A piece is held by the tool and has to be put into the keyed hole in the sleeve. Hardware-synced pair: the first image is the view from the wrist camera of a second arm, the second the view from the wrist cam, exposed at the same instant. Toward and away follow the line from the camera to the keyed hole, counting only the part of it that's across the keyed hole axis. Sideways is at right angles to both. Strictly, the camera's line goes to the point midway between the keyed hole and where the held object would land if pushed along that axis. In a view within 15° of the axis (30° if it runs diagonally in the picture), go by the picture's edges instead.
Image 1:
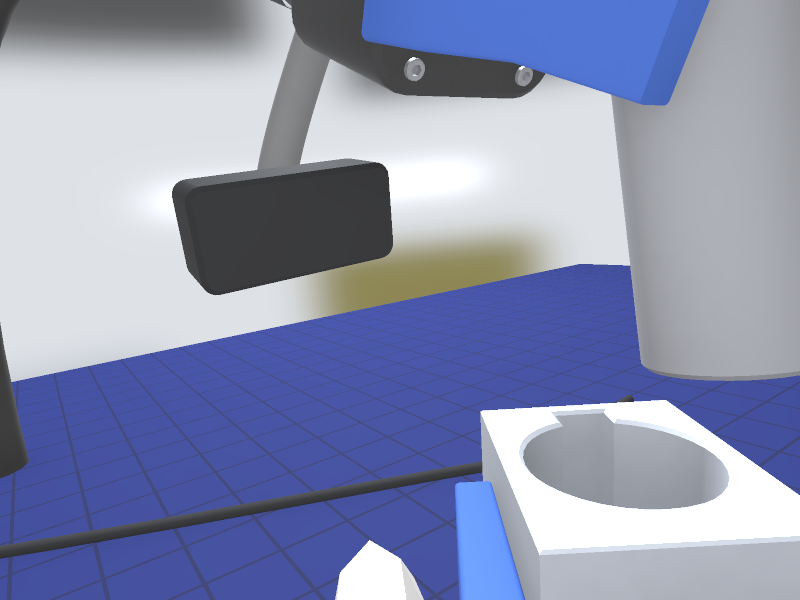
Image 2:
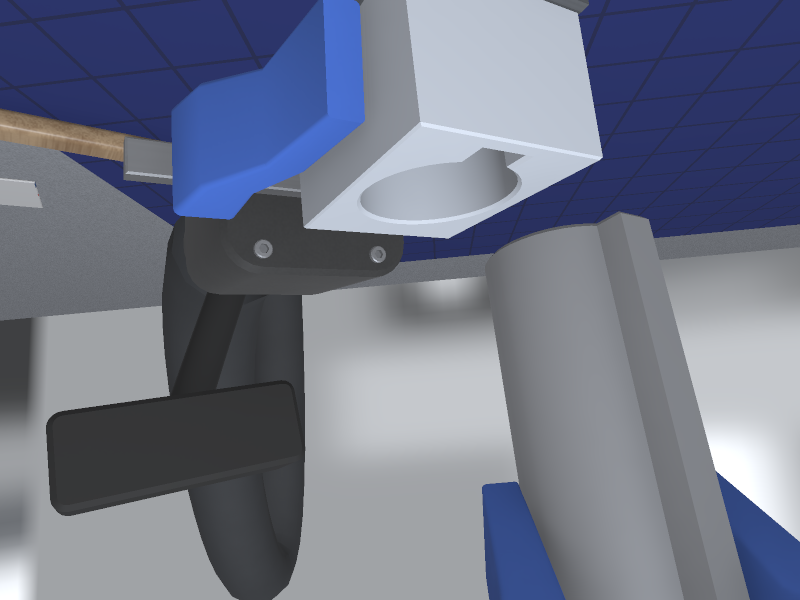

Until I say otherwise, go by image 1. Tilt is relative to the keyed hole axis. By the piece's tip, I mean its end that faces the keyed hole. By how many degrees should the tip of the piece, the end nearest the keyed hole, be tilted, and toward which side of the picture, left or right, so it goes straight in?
7° to the left
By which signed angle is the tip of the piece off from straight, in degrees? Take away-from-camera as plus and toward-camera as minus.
-4°
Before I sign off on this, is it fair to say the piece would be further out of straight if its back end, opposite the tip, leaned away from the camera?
Yes
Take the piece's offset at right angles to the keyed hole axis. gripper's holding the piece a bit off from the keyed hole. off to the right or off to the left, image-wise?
to the right
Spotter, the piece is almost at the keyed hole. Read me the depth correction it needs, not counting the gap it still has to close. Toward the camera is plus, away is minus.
+16 mm
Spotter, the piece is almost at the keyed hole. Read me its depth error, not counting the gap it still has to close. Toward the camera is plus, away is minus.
-16 mm
